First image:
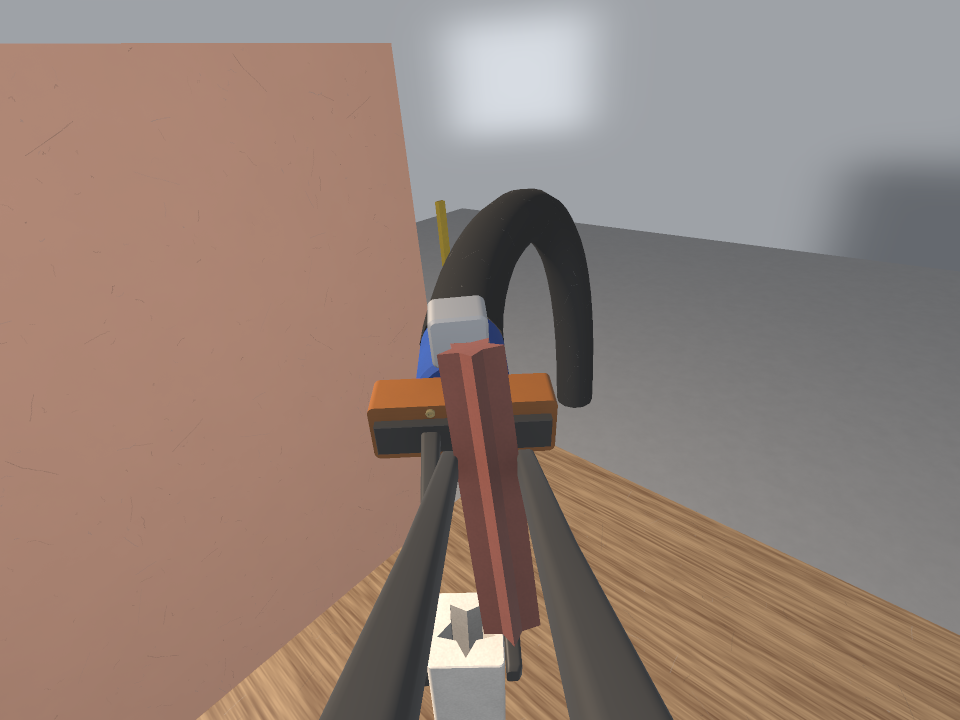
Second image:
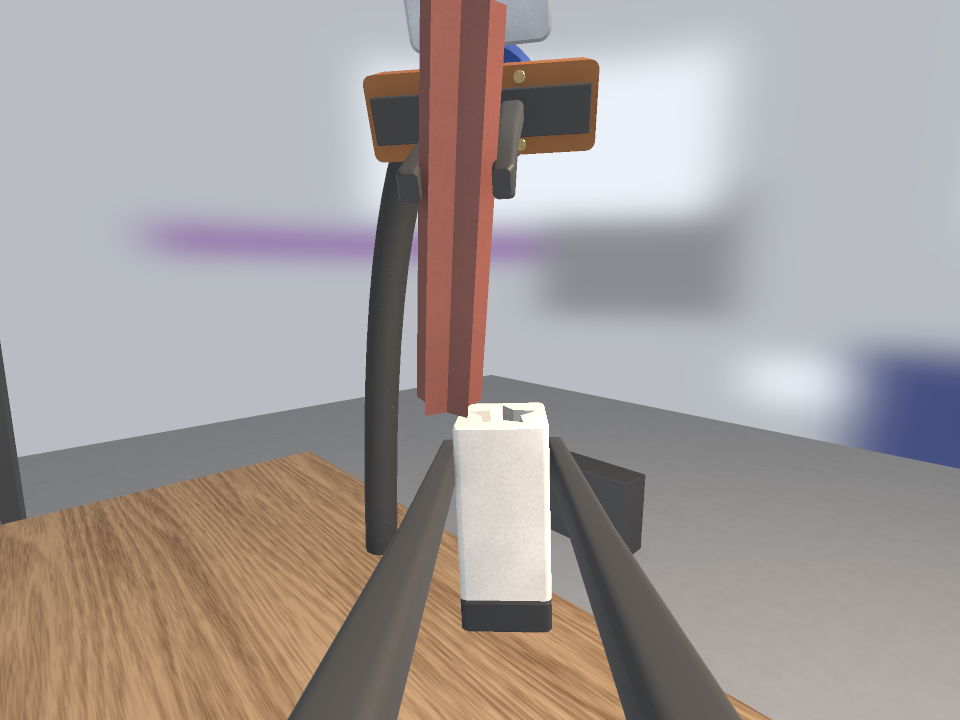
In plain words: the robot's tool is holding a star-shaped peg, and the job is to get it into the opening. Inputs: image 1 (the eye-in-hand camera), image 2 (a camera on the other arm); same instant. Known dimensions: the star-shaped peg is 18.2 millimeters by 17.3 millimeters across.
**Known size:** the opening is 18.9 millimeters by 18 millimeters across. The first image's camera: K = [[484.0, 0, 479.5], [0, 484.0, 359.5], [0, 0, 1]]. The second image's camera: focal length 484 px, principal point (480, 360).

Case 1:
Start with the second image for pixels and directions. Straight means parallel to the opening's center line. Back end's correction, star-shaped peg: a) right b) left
b
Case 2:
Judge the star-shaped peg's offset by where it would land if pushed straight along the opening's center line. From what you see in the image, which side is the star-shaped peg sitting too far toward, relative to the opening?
The left
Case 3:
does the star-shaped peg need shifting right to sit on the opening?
yes
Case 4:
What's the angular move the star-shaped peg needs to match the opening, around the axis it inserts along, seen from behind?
4 degrees clockwise
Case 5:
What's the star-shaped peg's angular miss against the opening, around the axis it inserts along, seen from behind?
4 degrees counterclockwise
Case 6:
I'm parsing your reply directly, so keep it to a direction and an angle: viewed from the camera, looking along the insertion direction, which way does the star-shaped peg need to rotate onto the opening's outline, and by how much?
clockwise 4°
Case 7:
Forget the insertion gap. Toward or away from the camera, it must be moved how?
Toward the camera
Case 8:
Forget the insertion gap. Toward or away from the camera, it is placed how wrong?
Too far away from the camera
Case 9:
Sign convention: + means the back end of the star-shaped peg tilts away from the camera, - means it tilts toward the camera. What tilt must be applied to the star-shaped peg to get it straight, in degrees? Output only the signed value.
+14
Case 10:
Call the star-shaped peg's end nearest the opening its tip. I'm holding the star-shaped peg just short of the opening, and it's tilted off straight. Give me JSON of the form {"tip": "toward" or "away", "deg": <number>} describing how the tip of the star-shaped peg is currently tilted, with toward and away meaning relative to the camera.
{"tip": "away", "deg": 14}
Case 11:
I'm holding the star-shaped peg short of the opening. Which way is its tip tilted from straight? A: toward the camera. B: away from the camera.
B
